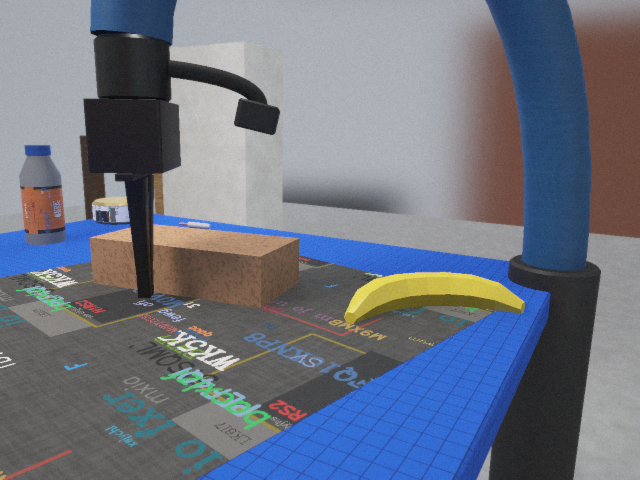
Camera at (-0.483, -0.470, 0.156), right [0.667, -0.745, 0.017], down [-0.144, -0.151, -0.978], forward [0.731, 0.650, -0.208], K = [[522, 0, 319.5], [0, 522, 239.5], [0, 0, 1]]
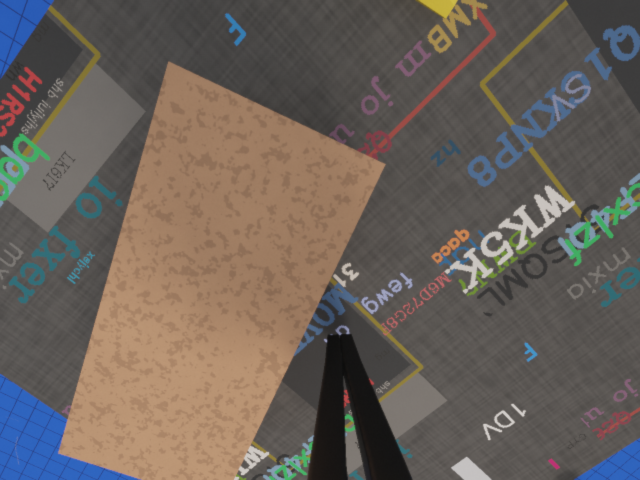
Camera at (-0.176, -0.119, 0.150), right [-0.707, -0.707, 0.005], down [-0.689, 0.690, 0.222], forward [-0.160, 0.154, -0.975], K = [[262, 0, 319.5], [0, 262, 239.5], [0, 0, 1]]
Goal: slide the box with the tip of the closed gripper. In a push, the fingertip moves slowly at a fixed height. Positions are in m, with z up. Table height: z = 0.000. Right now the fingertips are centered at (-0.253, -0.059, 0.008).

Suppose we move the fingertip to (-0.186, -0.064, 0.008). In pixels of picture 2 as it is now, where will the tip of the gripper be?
(264, 262)

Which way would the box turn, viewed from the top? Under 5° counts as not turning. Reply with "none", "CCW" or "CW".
CCW

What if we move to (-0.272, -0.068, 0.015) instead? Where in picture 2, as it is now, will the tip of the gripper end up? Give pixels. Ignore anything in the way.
(374, 360)
